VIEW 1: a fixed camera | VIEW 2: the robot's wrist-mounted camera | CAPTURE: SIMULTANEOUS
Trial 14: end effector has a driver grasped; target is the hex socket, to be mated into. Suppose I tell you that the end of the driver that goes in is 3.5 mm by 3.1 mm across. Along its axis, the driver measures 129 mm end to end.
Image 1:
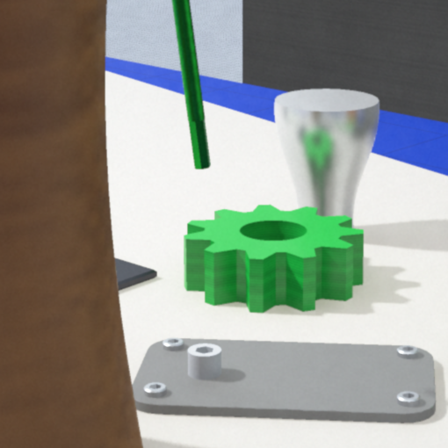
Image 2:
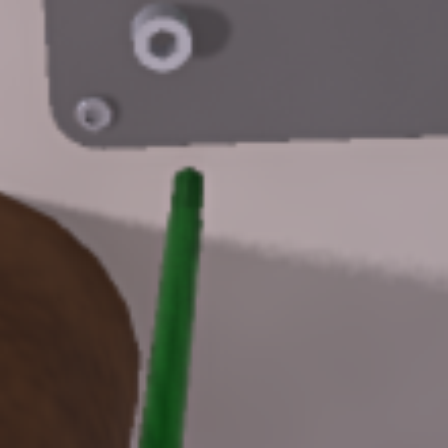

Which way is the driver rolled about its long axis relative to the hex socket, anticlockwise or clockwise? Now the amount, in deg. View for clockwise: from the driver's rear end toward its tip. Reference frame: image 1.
clockwise, 2°
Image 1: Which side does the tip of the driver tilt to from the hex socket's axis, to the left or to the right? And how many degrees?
right, 7°
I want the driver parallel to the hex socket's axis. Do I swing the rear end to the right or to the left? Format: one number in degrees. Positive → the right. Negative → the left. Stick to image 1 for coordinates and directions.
7
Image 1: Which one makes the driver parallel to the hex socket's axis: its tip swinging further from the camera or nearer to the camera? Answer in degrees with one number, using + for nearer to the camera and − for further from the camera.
-3
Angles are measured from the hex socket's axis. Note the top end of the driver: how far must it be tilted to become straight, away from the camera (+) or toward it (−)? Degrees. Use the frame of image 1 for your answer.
-3°
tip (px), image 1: [202, 167]
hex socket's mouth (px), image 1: [204, 349]
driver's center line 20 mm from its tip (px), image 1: [190, 71]
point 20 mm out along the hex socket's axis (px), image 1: [203, 258]
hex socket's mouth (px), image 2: [163, 44]
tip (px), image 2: [189, 181]
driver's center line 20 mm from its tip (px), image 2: [180, 269]
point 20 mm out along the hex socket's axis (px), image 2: [175, 110]
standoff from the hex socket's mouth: 39.1 mm
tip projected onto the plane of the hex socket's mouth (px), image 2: [162, 40]
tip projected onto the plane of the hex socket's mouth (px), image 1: [204, 349]
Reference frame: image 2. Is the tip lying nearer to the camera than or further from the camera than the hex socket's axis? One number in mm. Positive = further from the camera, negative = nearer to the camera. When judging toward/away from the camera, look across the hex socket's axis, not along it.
-0.5
